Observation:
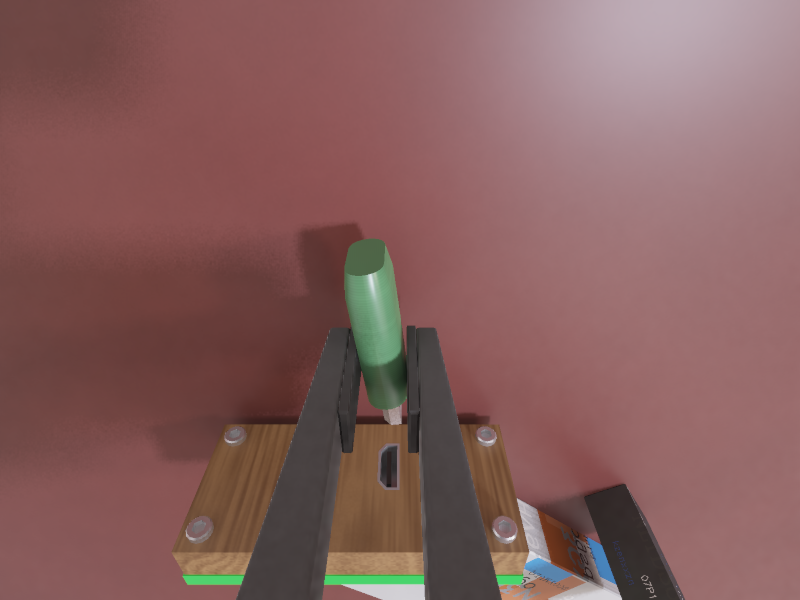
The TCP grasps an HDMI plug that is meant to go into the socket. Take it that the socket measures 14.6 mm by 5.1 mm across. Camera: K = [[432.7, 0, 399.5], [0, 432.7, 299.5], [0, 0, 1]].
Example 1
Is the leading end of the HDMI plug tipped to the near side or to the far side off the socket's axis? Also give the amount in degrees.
1° to the near side
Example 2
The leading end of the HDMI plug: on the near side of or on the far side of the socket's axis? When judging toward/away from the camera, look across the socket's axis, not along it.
far side
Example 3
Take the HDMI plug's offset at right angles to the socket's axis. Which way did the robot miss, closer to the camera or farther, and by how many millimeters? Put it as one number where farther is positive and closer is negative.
+1 mm
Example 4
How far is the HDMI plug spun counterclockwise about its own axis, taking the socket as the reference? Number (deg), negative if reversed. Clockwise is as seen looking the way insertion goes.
0
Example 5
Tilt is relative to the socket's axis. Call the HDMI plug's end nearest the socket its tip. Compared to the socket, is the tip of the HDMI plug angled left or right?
Right.
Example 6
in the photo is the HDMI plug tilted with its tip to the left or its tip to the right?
right
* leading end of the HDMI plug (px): (393, 405)
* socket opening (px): (388, 465)
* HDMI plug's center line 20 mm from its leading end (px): (382, 349)
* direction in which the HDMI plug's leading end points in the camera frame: [0.12, 0.83, 0.55]
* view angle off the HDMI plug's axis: 43°
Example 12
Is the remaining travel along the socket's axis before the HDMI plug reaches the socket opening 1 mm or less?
no
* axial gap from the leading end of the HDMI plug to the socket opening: 0.026 m
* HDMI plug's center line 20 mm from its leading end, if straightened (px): (392, 349)
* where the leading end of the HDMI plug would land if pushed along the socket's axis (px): (393, 463)
